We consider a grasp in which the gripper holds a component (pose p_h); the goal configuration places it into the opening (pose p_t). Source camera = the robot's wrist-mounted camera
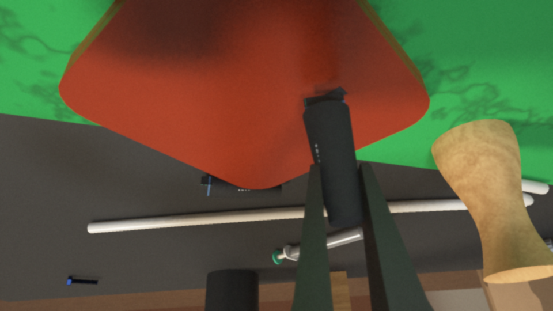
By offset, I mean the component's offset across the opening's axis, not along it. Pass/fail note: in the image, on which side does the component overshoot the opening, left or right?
Left
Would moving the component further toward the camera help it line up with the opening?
No
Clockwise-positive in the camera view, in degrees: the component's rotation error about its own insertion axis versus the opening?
31°
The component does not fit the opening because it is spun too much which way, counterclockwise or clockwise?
clockwise
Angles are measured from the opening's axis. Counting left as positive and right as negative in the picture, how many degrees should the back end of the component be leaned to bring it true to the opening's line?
2°
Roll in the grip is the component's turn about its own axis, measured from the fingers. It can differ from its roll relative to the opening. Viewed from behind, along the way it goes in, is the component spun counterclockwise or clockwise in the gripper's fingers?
counterclockwise
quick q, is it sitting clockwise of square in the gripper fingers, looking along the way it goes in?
no
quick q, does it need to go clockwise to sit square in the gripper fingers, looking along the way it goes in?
yes
